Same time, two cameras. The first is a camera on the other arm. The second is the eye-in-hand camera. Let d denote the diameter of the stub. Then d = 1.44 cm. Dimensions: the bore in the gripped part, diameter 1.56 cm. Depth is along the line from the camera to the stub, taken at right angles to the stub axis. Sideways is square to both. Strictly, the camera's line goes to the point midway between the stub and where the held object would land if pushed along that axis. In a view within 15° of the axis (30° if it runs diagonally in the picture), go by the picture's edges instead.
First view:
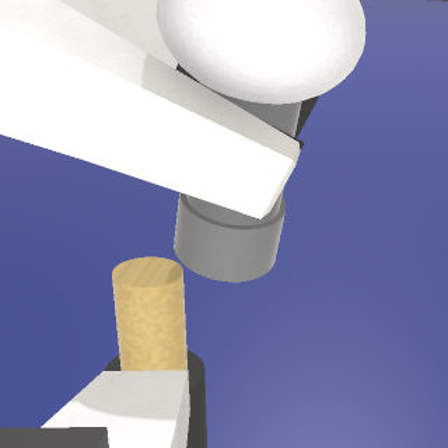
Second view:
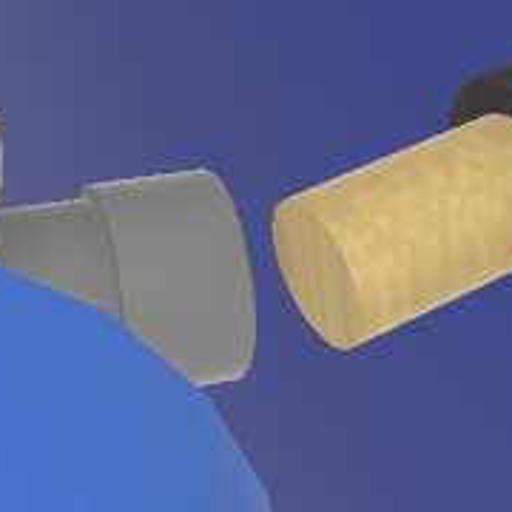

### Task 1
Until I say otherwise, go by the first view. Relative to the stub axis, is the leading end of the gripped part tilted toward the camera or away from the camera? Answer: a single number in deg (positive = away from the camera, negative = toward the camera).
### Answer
+11
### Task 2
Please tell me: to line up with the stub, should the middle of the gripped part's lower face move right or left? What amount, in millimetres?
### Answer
left, 16.0 mm
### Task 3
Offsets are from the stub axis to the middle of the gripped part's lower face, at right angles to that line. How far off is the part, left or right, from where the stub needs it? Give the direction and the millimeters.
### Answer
16.0 mm right
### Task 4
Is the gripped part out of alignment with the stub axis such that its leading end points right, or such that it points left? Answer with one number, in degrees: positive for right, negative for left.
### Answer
-8
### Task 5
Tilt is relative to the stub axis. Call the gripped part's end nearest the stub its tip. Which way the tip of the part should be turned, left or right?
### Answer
It should be turned to the right.
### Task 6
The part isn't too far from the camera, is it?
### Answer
Yes, it is.
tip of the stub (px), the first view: [147, 271]
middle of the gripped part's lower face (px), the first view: [224, 251]
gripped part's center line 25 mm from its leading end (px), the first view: [242, 143]
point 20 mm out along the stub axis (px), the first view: [141, 177]
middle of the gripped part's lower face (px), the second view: [220, 272]
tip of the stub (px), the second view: [314, 274]
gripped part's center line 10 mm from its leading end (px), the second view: [126, 287]
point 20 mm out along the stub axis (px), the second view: [118, 361]
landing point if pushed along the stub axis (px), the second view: [242, 262]
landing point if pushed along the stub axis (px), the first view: [225, 262]
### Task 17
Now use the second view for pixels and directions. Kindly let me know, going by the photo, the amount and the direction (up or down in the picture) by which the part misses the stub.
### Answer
Up, 3.7 mm
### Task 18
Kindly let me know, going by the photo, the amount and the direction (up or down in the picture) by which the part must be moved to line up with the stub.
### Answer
Down, 3.7 mm
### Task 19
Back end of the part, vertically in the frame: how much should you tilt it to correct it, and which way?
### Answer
14°, down
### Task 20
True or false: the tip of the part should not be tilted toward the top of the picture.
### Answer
False
